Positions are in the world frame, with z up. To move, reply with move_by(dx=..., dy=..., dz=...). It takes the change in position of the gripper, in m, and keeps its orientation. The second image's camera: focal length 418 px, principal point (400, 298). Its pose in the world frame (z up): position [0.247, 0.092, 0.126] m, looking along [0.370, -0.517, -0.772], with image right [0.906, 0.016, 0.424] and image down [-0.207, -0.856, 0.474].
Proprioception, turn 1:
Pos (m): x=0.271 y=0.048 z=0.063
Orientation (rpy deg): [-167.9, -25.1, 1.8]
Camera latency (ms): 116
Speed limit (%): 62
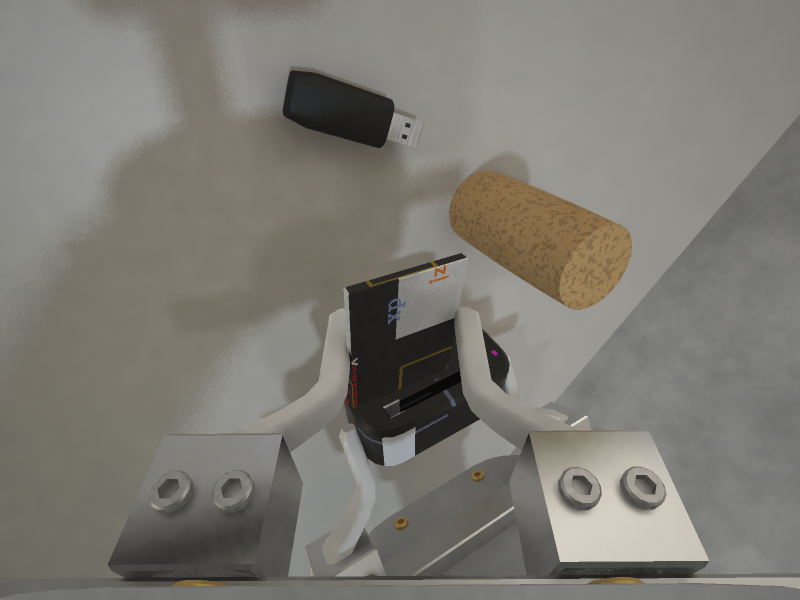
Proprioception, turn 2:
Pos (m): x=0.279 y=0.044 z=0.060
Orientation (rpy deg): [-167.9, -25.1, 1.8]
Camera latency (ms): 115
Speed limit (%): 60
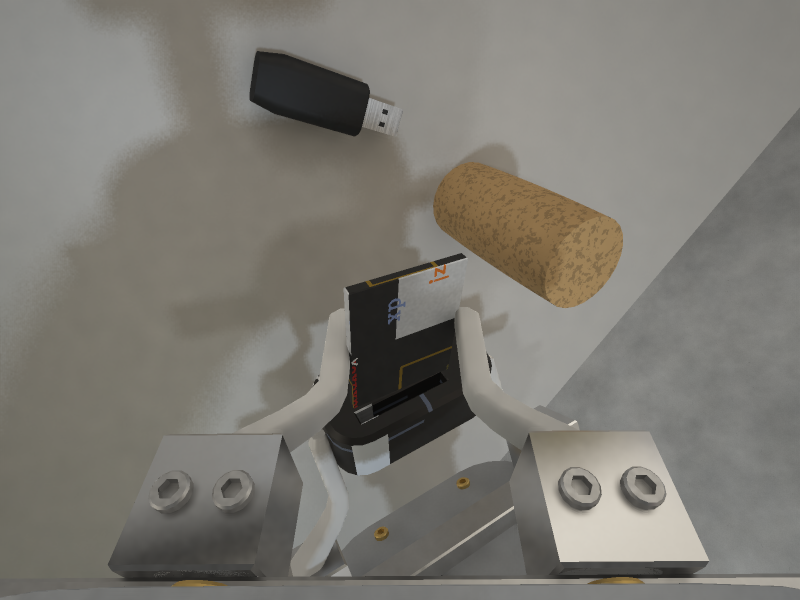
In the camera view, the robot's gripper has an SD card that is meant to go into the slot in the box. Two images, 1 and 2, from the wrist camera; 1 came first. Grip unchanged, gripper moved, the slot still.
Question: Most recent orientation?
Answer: [-167.9, -25.1, 1.8]
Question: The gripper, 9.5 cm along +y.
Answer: move_by(dx=0.000, dy=0.095, dz=0.000)
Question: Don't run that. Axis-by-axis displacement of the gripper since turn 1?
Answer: x=0.008 y=-0.004 z=-0.003
